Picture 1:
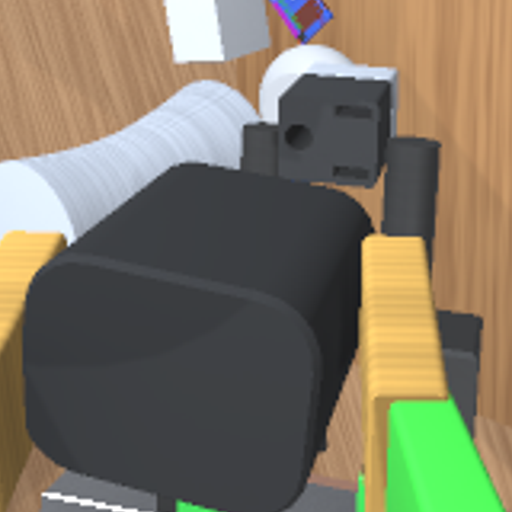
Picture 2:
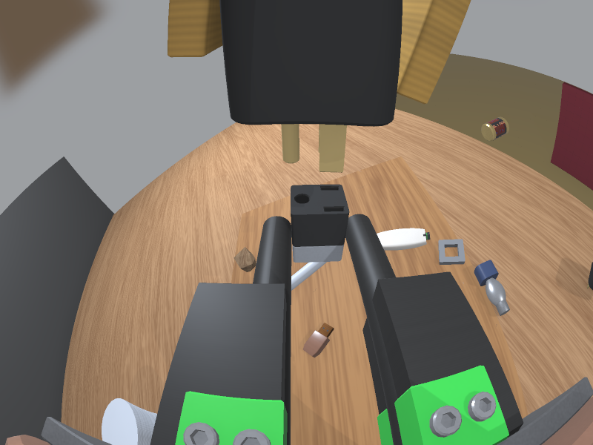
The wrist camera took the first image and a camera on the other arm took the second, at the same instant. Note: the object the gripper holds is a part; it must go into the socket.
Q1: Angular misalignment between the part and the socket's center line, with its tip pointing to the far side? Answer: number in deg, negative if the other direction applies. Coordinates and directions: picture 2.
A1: -3
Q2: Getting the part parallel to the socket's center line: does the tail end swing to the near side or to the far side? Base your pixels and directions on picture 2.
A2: Near side
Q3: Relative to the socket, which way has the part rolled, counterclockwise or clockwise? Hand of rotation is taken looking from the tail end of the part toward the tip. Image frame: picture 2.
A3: Clockwise
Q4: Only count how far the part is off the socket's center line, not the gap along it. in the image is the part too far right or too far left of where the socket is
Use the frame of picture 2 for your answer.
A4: too far left
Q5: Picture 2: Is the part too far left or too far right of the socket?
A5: left
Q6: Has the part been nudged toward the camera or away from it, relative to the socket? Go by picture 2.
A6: Toward it
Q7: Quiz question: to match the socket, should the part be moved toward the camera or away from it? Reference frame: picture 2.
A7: Away from it
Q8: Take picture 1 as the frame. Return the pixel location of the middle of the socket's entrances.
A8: [327, 141]
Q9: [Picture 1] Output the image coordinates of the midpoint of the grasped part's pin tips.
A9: [282, 225]
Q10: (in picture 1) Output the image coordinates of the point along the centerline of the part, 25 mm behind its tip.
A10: [237, 286]
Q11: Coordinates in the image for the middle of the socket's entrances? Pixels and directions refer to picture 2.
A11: [318, 198]
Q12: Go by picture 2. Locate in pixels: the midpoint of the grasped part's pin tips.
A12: [311, 160]
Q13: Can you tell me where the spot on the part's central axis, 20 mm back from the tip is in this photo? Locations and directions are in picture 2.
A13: [312, 91]
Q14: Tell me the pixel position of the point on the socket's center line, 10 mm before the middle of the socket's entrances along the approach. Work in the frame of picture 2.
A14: [319, 174]
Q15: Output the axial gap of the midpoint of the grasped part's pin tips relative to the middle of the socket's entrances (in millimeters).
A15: 20
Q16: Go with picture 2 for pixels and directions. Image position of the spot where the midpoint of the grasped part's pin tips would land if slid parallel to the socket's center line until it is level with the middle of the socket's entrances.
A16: [310, 214]
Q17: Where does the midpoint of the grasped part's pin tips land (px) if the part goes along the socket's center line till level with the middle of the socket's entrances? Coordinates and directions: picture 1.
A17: [310, 182]
